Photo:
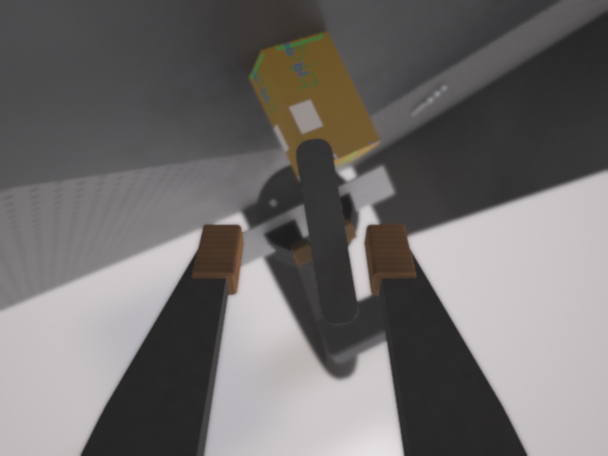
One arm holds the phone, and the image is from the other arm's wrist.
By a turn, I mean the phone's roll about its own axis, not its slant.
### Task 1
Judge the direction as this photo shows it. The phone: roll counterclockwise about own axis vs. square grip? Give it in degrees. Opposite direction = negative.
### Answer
-17
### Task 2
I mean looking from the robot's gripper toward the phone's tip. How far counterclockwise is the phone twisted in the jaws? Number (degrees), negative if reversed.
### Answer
17
